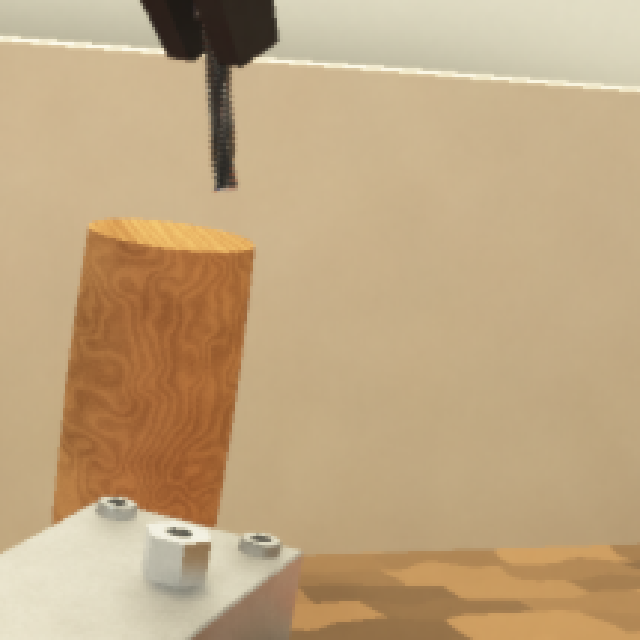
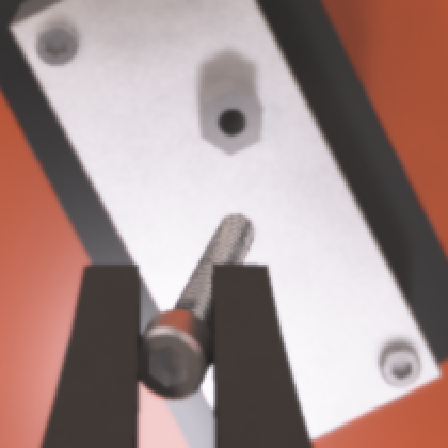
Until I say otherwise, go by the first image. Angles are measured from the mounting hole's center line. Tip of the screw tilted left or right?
Right
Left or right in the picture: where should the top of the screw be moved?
Right
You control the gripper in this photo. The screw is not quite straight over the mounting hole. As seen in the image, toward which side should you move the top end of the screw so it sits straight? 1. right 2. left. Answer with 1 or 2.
1
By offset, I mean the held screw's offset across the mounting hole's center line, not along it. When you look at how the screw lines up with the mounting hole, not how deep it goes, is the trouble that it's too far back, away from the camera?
Yes
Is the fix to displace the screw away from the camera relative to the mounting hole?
No
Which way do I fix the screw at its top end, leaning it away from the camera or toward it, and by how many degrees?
Toward the camera, 12°
